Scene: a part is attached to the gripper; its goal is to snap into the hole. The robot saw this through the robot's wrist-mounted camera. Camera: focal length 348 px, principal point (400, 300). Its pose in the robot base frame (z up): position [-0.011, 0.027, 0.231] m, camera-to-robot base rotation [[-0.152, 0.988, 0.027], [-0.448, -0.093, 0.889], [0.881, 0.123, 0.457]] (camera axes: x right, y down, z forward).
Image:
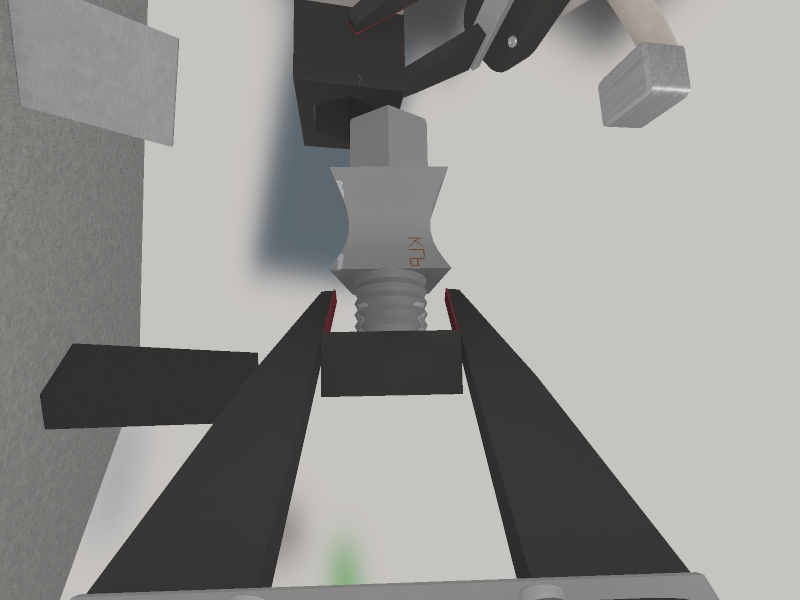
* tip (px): (388, 130)
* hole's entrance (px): (348, 121)
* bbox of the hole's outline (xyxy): [313, 97, 383, 141]
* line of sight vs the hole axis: 57.2 degrees
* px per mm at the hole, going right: 2.5
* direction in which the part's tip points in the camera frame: [-0.02, -0.99, 0.10]
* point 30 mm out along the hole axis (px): (348, 193)
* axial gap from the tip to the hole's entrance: 11 mm
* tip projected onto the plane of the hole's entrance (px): (388, 101)
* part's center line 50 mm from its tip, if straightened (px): (390, 265)
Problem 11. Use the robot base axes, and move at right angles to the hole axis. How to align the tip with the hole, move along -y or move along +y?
+y
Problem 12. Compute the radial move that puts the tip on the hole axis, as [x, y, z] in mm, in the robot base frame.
[4.2, 17.5, -8.8]
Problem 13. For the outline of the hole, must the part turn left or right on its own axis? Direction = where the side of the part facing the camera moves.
right
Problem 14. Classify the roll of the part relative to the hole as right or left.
left
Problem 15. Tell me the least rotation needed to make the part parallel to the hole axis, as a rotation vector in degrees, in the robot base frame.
[0, 0, 0]
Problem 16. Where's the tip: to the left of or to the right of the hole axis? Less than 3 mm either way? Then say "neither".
right
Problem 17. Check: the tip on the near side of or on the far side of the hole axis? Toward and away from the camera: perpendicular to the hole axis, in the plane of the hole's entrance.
near side
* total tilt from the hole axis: 0.0 degrees
